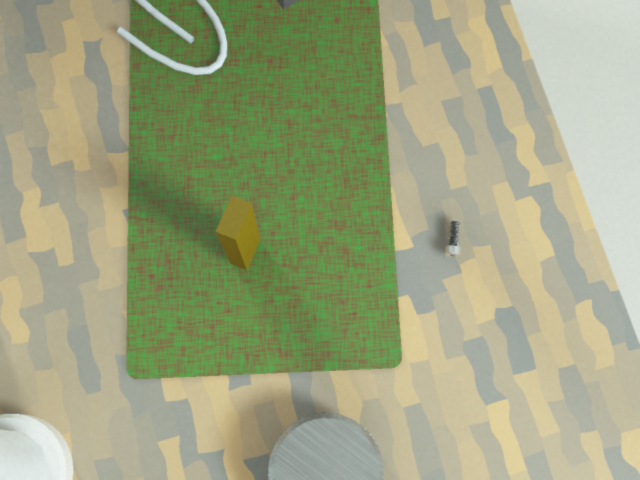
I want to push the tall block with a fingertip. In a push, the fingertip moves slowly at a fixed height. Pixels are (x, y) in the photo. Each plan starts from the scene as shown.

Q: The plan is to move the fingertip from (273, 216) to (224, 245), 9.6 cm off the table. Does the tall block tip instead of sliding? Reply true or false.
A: true

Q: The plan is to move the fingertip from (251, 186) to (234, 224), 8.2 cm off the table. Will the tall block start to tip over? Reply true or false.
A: true
